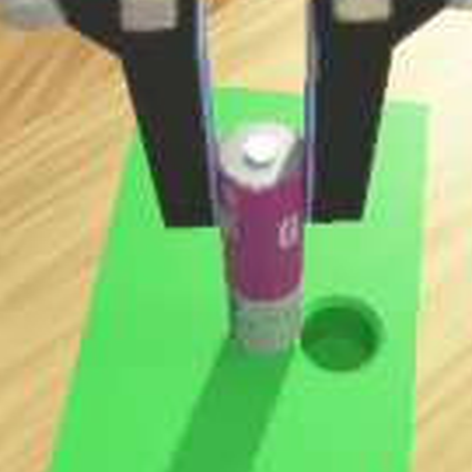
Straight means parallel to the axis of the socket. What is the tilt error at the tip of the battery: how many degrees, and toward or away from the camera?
2° toward the camera
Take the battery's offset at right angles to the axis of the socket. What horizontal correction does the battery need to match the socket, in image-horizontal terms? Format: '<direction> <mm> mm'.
right 14.4 mm
